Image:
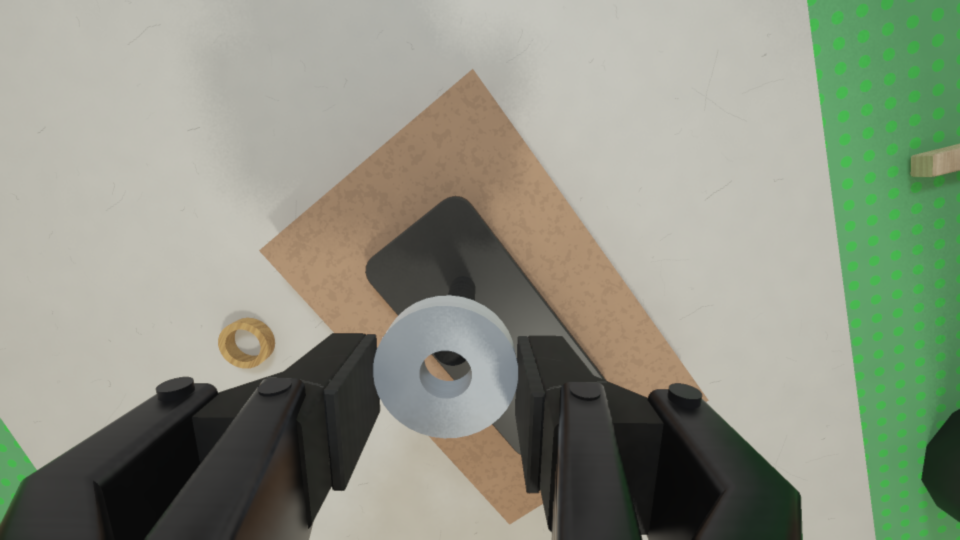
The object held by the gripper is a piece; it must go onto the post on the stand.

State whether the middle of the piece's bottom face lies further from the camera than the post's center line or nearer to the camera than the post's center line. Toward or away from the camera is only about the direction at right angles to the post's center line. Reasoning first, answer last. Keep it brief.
Leading end at [448, 359], post at [452, 347]
Gap along the axis ≈ 0.1 mm
Pushed straight on, it lands at [448, 358]
Its miss has a component of 11.5 px further from the camera
Scale that way ≈ 3.86 px/mm
Offset = 11.5 / 3.86 = 3.0 mm
Answer: further
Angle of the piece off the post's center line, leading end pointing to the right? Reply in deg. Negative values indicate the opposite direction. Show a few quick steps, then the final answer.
Leading end at [448, 359]
10 mm back along its center line: [444, 380]
If it were straight, that would be at [444, 380]
The difference has a component of 0.0 px to the right
At about 4.67 px/mm, that's 0.0 / 4.67 = 0.0 mm
Its tail end leans asin(0.0 / 10) = 0° that way
Answer: 0
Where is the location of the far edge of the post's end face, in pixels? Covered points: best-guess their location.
[448, 365]
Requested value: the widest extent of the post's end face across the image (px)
40 px
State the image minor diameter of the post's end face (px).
36 px
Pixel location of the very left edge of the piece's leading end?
[382, 347]
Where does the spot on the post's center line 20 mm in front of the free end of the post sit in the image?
[444, 393]
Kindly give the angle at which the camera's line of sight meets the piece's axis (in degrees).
27°
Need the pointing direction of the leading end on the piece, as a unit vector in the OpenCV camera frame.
[0.00, -0.22, 0.97]
